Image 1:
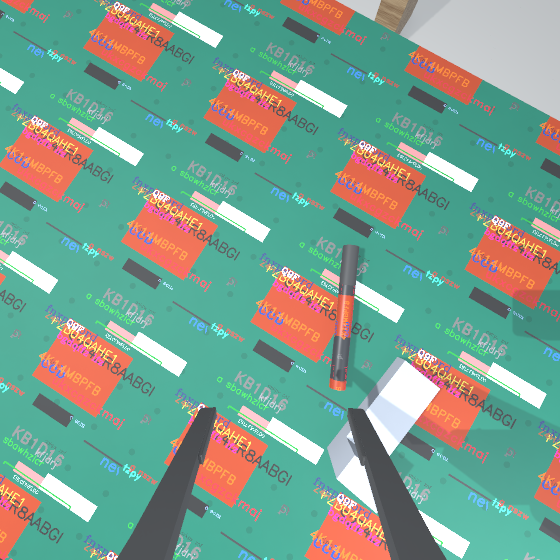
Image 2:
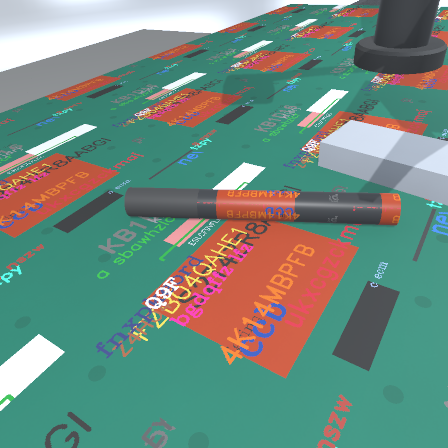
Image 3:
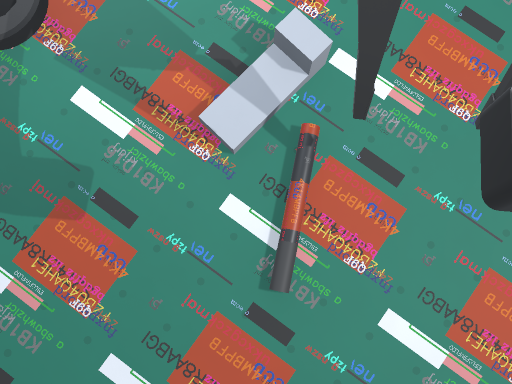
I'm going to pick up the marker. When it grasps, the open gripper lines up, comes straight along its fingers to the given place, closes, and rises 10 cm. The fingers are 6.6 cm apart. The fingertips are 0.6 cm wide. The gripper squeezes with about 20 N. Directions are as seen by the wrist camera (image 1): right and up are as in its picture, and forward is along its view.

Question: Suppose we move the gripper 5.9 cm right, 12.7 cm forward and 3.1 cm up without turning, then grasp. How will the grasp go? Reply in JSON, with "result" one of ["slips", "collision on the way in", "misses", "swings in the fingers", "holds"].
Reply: {"result": "holds"}
